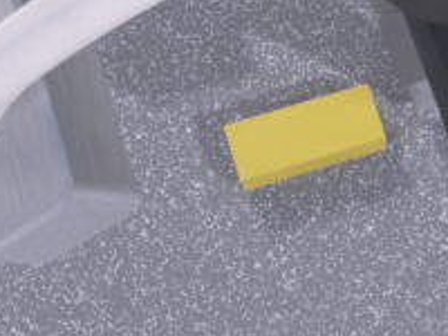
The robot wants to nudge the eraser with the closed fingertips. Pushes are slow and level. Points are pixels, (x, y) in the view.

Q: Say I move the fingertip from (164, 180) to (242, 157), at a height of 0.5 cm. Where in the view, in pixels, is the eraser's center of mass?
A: (305, 137)

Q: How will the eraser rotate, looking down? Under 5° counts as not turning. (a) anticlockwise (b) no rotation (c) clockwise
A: b
